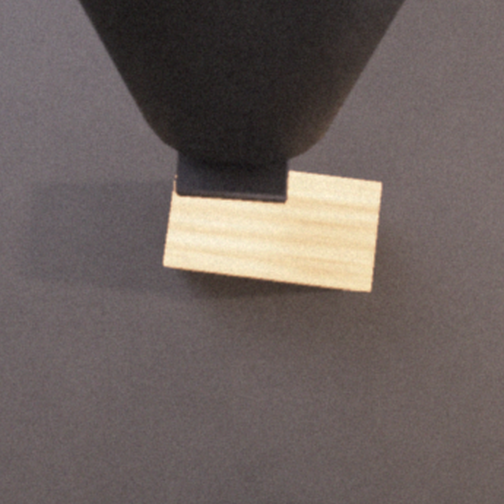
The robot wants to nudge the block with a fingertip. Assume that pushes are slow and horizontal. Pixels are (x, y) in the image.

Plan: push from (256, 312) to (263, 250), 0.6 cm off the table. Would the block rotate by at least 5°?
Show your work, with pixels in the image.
In the image, it goes mostly up.
The center of mass is at (269, 229). Projected to the push's height, it's at (267, 233).
The push's line passes through the center of mass.
Pushing up, through the center of mass, slides it with almost no turn.
Answer: No
